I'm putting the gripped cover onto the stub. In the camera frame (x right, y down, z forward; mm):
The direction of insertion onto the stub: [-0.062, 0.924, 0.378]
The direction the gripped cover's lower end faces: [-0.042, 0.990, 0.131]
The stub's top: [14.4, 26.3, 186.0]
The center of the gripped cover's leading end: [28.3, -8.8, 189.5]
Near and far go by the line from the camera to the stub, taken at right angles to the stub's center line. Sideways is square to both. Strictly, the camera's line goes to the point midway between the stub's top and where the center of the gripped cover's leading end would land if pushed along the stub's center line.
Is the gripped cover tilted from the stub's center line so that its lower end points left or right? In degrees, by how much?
right, 3°
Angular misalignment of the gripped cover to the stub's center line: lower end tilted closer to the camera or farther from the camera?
closer
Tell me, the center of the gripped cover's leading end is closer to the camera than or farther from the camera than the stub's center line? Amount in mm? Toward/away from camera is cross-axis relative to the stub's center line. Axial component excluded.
farther, 18.2 mm
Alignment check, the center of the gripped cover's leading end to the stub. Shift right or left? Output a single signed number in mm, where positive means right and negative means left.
-9.4
